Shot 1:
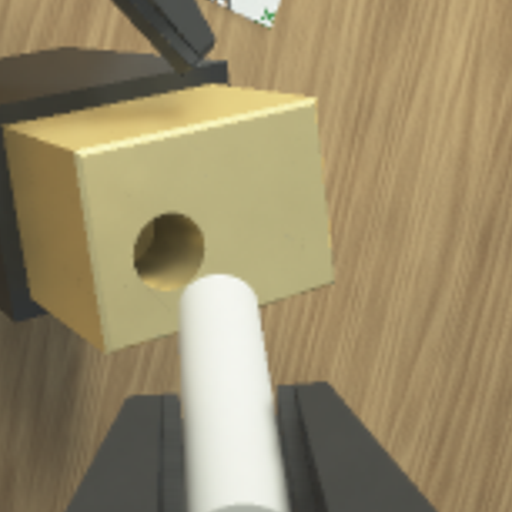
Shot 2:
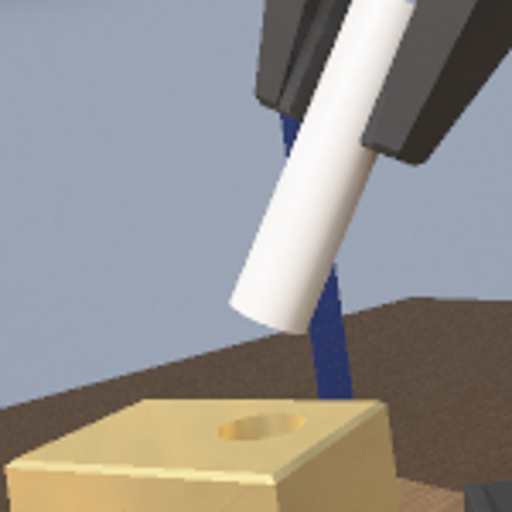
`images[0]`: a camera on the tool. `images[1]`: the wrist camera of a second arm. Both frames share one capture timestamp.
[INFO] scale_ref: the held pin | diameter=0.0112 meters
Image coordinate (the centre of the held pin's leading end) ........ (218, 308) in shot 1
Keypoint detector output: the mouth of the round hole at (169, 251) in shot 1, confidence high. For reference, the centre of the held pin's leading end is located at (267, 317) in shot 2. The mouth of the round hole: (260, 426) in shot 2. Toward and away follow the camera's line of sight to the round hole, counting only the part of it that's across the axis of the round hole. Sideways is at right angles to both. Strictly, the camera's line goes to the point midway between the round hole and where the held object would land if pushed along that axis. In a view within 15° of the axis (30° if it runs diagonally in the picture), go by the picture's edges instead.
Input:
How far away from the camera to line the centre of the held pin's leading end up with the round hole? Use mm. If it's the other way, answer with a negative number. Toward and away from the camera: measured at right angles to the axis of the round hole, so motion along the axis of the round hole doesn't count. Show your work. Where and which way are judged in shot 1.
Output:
Shot 1: tip at (218, 308), round hole at (169, 251)
Shot 2: tip at (267, 317), round hole at (260, 426)
Let g be the gap along the axis, d the offset away from shot 1's camera, and s the offset downward in shot 1
s ≈ 4.4 mm
In shot 1 it looks 9.6 mm out along the axis: 0.49 g + 0.87 d - 0.02 s = 9.6
In shot 2 it looks 14.4 mm out along the axis: 0.97 g + 0.24 d + 0.09 s = 14.4
Solving: g = 13.6 mm, d = 3.5 mm
So: -3.5

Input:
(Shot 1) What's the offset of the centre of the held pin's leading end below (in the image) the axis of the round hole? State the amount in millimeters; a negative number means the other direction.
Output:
4.4

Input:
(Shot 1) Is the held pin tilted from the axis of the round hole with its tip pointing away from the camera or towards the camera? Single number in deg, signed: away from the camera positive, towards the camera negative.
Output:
15

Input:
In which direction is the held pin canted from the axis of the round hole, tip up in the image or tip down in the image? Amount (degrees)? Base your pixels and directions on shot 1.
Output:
up, 26°
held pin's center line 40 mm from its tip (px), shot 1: (236, 500)
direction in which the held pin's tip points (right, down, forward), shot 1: [-0.03, -0.31, 0.95]
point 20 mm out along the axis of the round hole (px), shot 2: (240, 278)
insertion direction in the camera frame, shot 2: [0.14, 0.99, 0.00]
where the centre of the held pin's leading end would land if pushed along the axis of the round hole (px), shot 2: (280, 414)
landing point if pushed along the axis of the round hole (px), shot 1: (174, 286)

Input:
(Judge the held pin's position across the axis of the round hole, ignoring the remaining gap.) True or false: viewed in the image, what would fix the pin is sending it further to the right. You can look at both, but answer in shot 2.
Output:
False

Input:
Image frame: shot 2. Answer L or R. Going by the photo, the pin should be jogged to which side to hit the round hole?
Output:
L
